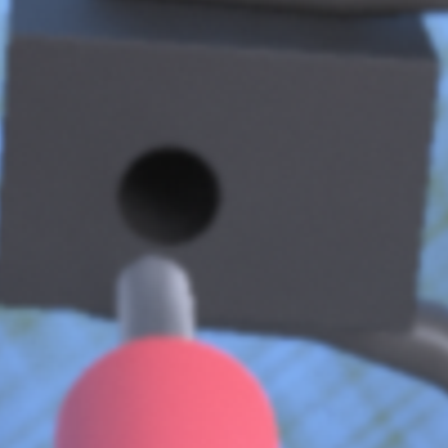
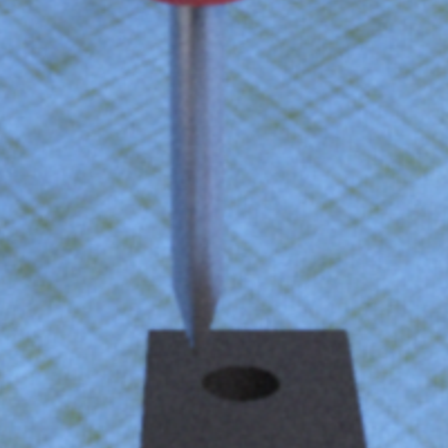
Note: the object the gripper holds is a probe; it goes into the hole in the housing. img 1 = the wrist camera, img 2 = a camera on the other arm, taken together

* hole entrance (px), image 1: (169, 196)
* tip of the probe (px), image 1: (150, 260)
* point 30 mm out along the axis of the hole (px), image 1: (183, 339)
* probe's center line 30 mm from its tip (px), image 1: (162, 412)
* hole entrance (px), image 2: (240, 383)
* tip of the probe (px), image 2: (197, 355)
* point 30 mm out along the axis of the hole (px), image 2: (244, 59)
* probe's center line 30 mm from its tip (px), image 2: (196, 29)
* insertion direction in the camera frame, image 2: [0.00, 0.90, 0.44]
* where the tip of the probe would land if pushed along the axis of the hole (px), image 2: (197, 378)
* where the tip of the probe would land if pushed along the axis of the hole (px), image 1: (149, 250)

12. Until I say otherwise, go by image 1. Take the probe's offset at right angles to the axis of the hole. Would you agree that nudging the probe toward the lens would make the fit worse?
No

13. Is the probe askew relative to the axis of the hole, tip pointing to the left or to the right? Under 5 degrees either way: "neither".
neither
